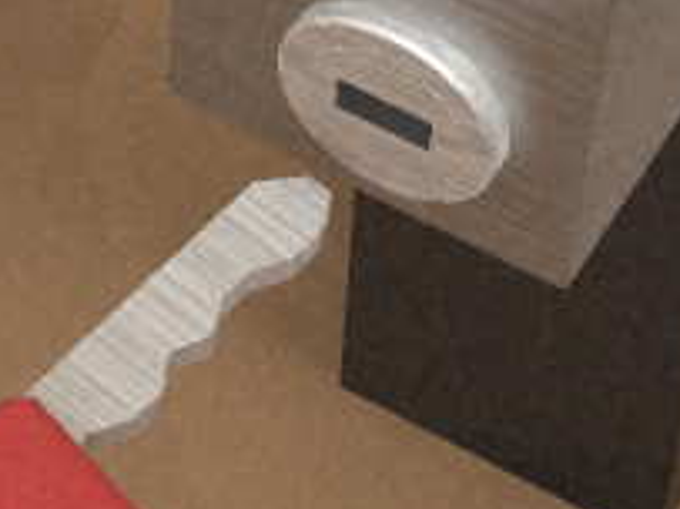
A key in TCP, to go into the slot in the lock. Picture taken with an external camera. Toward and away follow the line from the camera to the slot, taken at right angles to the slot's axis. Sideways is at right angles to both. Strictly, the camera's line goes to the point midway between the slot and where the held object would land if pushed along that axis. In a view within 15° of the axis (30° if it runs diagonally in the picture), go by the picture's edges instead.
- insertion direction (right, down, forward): [0.51, -0.70, 0.50]
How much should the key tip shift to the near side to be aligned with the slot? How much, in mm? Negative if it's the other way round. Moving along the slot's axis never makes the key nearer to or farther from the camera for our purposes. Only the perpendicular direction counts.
-1.7
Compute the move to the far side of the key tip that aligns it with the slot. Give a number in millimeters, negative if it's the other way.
1.7
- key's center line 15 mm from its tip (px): (179, 326)
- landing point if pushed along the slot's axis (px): (387, 101)
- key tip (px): (318, 195)
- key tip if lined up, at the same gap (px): (315, 208)
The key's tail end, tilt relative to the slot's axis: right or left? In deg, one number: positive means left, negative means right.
9
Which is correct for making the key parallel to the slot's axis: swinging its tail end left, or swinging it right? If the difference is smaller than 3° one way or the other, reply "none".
right
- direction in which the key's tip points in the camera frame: [0.65, -0.61, 0.45]
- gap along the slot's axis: 9.9 mm
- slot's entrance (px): (383, 114)
